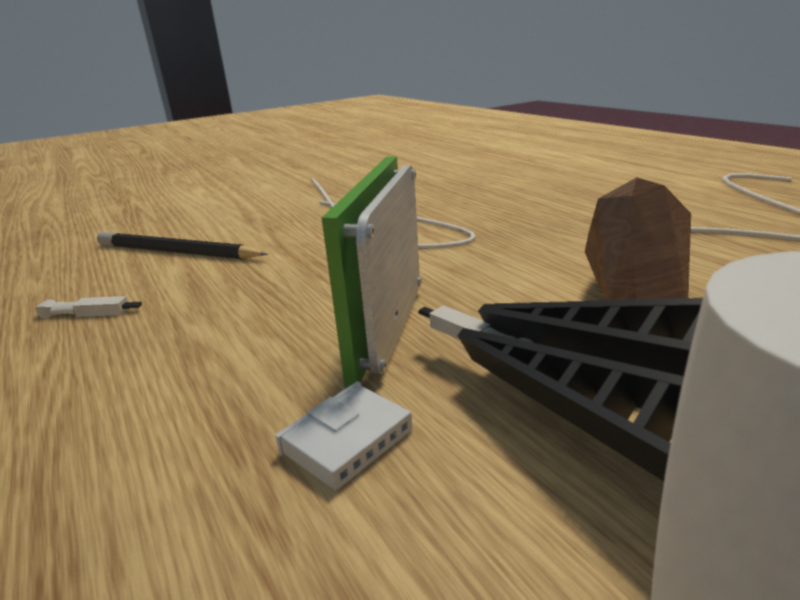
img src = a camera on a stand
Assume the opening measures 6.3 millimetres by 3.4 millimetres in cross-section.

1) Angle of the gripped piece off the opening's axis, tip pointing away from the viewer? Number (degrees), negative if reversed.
+28

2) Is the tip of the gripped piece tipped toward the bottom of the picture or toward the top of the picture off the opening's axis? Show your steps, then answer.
Tip at (421, 310)
20 mm back along its center line: (455, 324)
If it were straight, that would be at (465, 312)
The difference has a component of 12.1 px toward the bottom of the picture
At about 2.25 px/mm, that's 12.1 / 2.25 = 5.4 mm
Its tail end leans asin(5.4 / 20) = 16° that way, so its tip points toward the top of the picture
Final answer: Up

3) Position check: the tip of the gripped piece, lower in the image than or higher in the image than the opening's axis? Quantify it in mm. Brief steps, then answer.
Tip at (421, 310), opening at (396, 314)
Gap along the axis ≈ 12.3 mm
Pushed straight in, it lands at (395, 309)
Its miss has a component of 5.4 px toward the top of the picture
Scale that way ≈ 2.14 px/mm
Offset = 5.4 / 2.14 = 2.5 mm
Final answer: Higher, 2.5 mm

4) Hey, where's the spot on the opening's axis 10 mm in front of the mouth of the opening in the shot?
(417, 315)

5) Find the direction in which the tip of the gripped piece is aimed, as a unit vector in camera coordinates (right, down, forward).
[-0.72, -0.29, 0.63]

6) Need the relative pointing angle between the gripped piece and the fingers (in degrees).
13°

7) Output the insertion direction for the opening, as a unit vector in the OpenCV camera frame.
[-0.98, -0.04, 0.21]

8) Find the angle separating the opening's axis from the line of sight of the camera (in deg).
77°

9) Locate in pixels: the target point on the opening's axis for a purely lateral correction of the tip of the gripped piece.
(422, 315)
